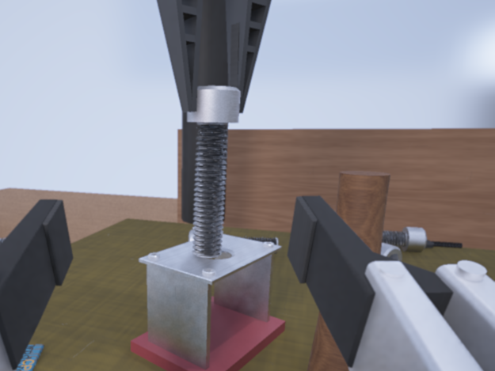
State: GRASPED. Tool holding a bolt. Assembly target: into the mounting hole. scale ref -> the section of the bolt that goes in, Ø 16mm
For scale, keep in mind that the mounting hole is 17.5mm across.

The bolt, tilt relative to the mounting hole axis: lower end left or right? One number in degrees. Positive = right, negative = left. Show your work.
Lower end at [206, 253]
50 mm back along its center line: [211, 158]
If it were straight, that would be at [209, 158]
The difference has a component of 2.1 px right
At about 2.01 px/mm, that's 2.1 / 2.01 = 1.0 mm
Its top leans asin(1.0 / 50) = 1° that way, so its lower end points left
Answer: -1
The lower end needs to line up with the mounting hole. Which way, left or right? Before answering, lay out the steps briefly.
Lower end at [206, 253], mounting hole at [215, 253]
Gap along the axis ≈ 0.4 mm
Pushed straight in, it lands at [206, 254]
Its miss has a component of 8.6 px left
Scale that way ≈ 1.88 px/mm
Offset = 8.6 / 1.88 = 4.6 mm
Answer: right
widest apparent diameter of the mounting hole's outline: 33 px
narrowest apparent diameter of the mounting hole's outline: 10 px
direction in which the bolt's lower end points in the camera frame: [-0.02, 0.97, 0.26]
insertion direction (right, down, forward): [0.00, 0.97, 0.24]
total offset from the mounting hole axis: 5.2 mm
